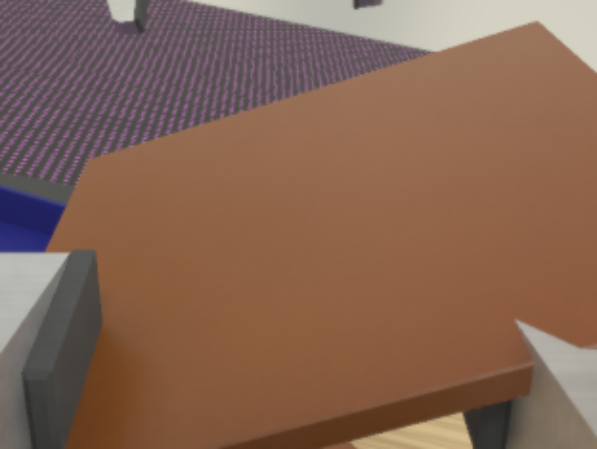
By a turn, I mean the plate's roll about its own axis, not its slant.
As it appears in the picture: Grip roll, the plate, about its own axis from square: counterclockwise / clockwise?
counterclockwise
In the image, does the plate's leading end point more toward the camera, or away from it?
away
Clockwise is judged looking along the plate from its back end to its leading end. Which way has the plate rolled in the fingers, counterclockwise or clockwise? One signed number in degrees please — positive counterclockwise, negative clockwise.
17
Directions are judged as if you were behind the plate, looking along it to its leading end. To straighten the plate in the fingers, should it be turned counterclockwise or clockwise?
clockwise
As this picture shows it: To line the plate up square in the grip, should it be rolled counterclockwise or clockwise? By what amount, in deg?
clockwise, 17°
